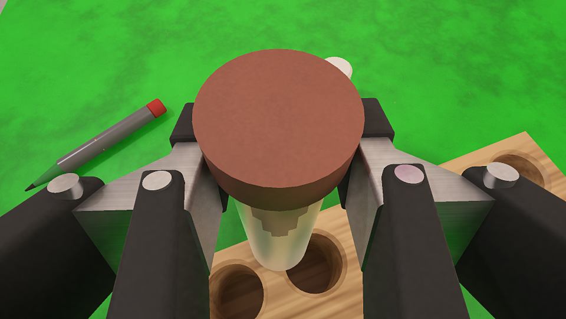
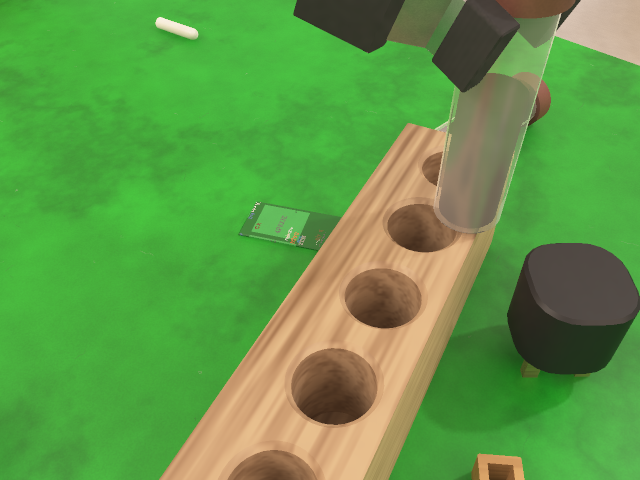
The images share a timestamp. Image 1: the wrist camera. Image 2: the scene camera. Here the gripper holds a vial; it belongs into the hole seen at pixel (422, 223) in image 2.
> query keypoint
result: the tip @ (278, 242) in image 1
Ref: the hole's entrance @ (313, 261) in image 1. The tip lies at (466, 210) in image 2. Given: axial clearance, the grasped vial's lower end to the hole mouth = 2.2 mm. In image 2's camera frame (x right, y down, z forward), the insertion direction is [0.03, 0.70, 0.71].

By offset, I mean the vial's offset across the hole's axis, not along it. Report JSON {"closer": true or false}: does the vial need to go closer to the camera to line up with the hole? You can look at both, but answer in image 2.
{"closer": true}
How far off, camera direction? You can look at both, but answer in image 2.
9.0 mm too far from the camera.
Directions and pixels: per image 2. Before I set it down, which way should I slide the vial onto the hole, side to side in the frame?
Left
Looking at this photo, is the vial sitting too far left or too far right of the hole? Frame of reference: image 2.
It's sitting too far right.
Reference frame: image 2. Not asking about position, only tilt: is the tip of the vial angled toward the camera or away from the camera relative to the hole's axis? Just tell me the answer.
Away
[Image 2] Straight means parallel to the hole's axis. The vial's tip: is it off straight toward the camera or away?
Away, by 2°.
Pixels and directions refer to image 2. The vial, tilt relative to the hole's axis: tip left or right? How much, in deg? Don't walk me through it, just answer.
Left, 1 deg
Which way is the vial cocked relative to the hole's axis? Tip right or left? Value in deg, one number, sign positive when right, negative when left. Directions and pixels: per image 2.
-1
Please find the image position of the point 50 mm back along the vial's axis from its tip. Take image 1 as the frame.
(278, 205)
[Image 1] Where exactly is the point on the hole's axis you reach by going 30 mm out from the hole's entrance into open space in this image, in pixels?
(320, 249)
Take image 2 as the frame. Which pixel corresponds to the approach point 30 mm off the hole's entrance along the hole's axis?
(430, 164)
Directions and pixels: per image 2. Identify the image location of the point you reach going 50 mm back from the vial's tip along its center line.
(491, 107)
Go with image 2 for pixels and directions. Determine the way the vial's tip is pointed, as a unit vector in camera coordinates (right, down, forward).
[0.02, 0.67, 0.74]
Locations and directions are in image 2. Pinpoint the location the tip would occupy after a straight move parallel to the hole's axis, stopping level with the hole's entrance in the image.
(465, 215)
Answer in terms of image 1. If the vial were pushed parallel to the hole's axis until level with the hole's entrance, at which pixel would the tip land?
(279, 243)
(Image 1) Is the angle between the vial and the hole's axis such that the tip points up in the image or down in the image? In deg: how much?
Down, 2 deg
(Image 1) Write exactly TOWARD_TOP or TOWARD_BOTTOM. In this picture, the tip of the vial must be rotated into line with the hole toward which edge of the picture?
TOWARD_TOP
